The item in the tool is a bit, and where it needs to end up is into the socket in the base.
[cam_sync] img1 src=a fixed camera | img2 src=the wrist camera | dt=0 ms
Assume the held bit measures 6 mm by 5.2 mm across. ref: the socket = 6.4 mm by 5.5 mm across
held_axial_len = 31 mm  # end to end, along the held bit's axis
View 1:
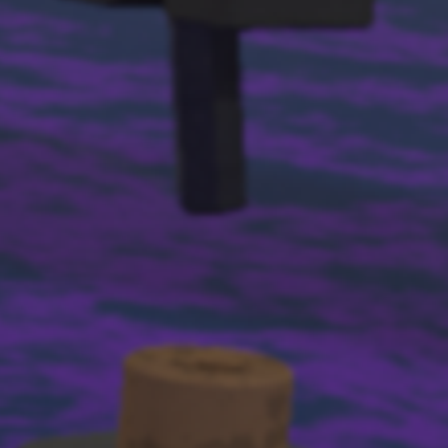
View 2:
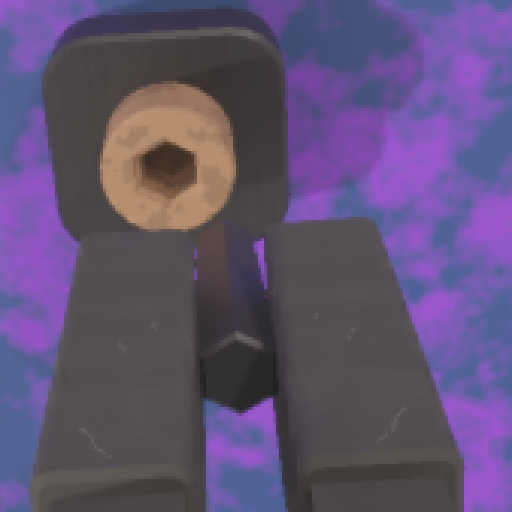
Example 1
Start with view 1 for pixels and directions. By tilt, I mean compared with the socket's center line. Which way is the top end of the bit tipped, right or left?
It's tipped left.

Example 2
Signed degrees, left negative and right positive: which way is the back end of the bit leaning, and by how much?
-6.9°

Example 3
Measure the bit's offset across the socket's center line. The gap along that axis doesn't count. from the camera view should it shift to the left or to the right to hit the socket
to the right

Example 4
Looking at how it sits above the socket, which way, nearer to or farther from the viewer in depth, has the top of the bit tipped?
Toward the viewer

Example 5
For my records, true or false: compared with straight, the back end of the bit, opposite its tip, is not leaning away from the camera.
True

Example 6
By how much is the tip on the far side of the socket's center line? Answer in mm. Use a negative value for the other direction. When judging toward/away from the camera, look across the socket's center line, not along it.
6.1

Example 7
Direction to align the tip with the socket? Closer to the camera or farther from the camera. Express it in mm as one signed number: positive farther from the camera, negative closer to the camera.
-6.1

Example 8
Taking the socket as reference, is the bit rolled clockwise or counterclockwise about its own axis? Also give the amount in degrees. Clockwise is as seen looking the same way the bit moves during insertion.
0.0°

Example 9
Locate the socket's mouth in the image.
(208, 361)

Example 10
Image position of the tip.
(212, 208)

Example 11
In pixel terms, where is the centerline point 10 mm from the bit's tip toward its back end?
(206, 85)

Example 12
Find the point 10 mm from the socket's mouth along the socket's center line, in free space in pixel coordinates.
(218, 235)

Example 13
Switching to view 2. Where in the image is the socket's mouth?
(168, 172)

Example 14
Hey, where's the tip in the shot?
(224, 248)

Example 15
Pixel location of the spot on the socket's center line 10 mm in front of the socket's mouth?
(166, 211)

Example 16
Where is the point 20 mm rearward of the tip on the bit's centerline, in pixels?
(233, 321)

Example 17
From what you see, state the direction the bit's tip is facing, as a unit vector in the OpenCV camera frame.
[-0.02, -0.27, 0.96]

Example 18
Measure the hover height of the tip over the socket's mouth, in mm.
11.1

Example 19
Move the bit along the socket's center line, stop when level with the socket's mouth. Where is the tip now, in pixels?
(221, 202)

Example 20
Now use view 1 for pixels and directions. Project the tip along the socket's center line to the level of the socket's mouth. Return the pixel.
(201, 345)

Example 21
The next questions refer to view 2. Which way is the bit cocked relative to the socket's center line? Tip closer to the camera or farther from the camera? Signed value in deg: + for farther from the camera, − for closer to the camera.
8.7

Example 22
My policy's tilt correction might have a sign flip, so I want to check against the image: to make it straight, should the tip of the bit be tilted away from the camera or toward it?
The tip should be tilted toward the camera.
